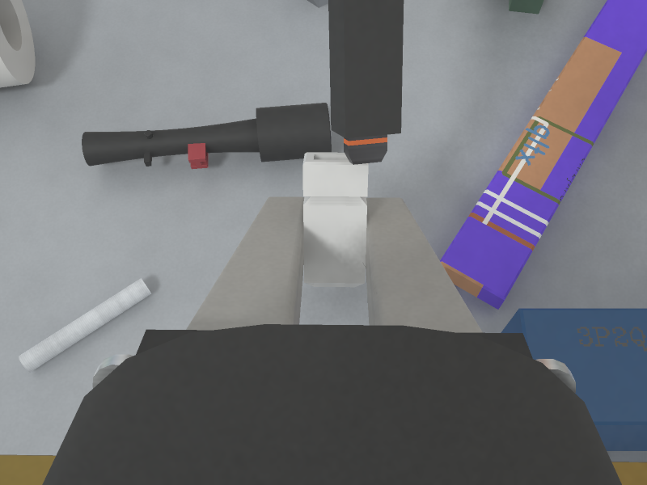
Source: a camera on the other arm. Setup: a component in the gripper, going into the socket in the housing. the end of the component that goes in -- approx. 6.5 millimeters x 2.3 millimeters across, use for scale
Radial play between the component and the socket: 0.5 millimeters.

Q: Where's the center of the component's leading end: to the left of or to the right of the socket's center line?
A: right
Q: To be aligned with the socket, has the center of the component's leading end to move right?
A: no
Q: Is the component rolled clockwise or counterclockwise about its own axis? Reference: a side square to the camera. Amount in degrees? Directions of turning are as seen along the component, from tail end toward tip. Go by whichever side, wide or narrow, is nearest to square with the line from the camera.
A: 21.0° counterclockwise
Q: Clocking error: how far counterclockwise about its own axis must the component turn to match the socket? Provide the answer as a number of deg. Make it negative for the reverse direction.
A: -18.6
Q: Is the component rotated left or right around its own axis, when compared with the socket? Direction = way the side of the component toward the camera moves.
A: right
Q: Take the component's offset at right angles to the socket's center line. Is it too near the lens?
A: Yes
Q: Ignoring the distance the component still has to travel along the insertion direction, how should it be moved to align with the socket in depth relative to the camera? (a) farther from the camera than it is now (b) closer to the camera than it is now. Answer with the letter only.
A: a
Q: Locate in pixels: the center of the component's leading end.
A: (365, 162)
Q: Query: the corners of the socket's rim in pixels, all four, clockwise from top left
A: (314, 154), (357, 154), (357, 159), (313, 159)
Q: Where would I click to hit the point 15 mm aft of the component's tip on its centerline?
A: (365, 65)
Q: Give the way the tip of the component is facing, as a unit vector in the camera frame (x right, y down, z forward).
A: [0.02, 0.93, 0.36]
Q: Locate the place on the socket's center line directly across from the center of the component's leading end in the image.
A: (335, 151)
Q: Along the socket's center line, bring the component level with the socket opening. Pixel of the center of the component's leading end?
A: (365, 167)
